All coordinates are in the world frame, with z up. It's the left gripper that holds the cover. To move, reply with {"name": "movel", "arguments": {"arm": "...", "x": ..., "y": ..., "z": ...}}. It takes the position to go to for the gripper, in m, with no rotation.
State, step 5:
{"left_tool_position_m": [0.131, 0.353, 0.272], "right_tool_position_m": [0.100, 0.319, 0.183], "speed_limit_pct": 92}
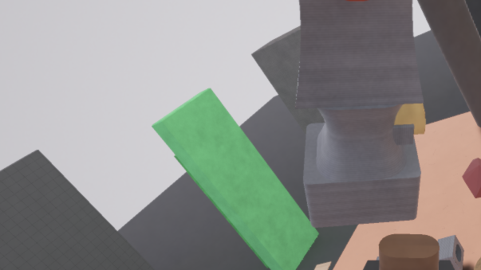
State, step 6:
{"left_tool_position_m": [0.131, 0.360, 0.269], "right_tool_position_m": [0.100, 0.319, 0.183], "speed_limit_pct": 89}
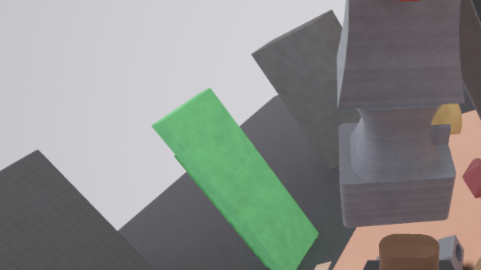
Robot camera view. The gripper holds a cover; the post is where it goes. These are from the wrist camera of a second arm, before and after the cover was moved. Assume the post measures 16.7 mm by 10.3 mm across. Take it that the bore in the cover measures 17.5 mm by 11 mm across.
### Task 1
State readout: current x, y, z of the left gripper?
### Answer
[0.131, 0.360, 0.269]

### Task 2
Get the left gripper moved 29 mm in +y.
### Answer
{"name": "movel", "arguments": {"arm": "left", "x": 0.131, "y": 0.389, "z": 0.269}}
